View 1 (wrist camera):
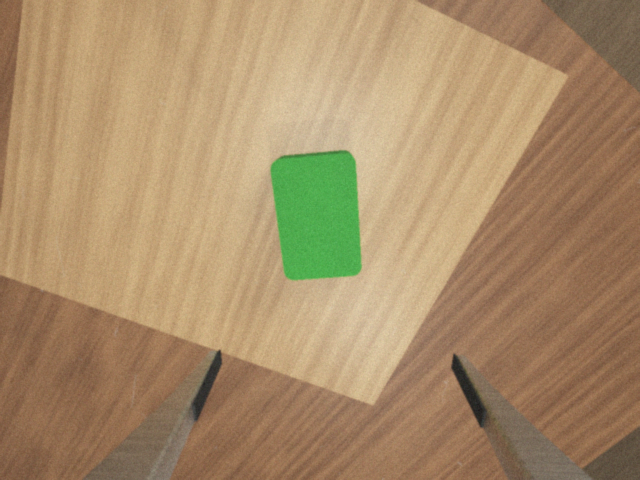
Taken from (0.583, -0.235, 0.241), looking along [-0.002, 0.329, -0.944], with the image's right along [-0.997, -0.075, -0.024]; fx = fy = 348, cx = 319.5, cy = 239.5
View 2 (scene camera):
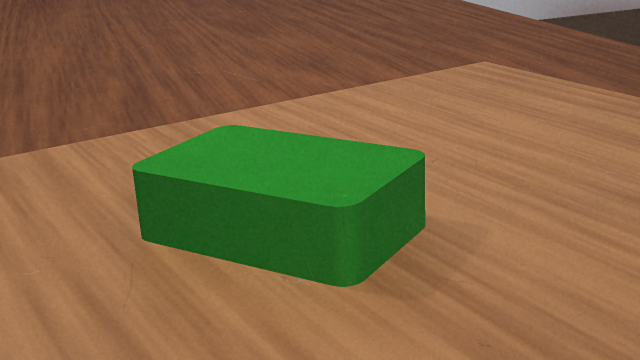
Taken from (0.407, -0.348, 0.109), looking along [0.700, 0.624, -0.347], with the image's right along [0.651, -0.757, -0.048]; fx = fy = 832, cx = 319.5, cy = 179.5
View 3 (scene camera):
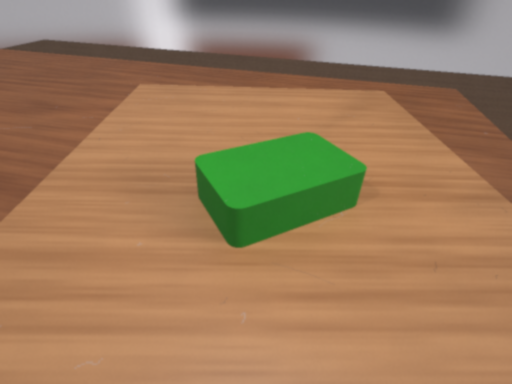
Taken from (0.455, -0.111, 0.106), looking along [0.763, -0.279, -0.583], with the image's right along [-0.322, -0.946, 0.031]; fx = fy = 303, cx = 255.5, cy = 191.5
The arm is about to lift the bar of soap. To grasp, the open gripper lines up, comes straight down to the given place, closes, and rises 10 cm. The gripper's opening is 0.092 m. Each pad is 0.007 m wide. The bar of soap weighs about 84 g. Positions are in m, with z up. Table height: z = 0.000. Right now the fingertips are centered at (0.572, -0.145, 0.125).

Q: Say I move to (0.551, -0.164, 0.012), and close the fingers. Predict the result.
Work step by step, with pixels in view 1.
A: Open fingertips: (299, 231) and (433, 232)
Their height above the table: 0.012 m
Way in: a finger hits the bar of soap at (298, 241).
Answer: A finger hits the bar of soap on the way in.

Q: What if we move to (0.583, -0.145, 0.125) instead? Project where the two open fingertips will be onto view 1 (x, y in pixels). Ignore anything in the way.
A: (196, 354) and (426, 358)

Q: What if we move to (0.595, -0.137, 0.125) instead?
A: (167, 368) and (393, 372)

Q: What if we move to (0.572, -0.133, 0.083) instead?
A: (245, 324) and (420, 327)

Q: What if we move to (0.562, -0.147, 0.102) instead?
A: (258, 322) and (459, 325)
